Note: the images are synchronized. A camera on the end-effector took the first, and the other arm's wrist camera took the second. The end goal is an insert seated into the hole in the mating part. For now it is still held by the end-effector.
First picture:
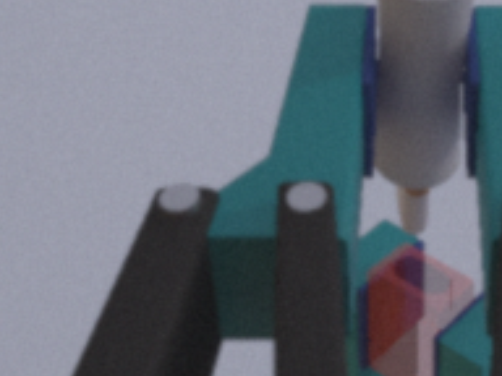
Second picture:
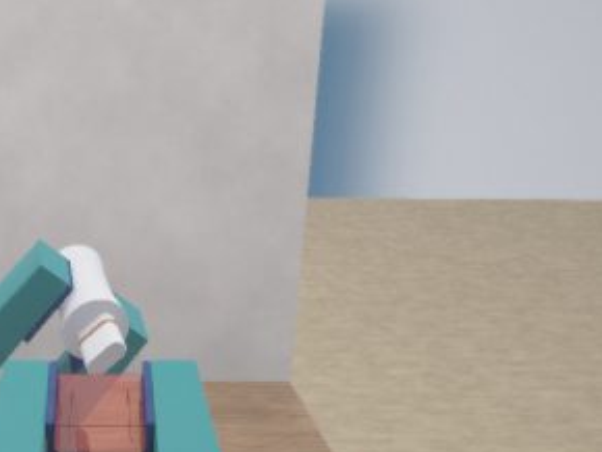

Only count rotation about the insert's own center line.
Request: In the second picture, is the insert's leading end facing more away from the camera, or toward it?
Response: toward
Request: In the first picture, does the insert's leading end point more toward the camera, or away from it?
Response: away
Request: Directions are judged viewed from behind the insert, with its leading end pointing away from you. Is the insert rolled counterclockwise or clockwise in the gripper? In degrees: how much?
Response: 10° counterclockwise
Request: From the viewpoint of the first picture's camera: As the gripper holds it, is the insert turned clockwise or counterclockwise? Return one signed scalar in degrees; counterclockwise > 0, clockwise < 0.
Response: 10
